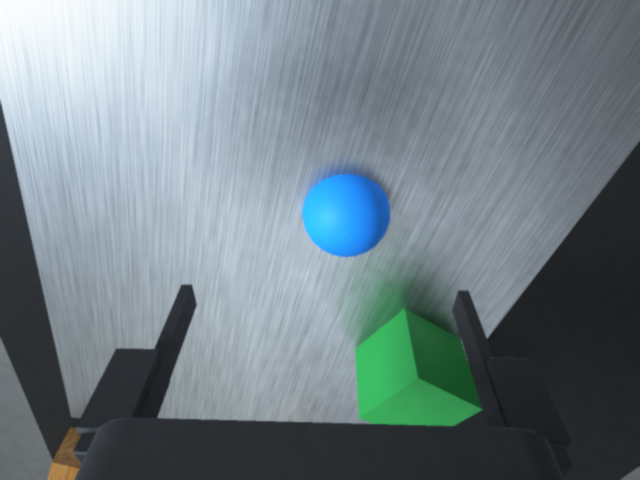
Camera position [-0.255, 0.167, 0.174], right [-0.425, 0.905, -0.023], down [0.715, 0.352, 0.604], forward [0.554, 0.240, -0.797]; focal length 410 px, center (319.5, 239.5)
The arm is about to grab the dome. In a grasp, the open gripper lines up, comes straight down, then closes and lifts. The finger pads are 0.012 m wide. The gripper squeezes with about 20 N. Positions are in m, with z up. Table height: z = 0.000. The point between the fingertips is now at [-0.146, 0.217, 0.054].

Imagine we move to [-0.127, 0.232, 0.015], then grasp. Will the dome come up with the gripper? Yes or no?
No

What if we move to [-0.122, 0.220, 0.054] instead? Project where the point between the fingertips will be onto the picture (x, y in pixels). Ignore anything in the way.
[308, 332]

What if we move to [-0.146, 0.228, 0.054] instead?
[348, 304]
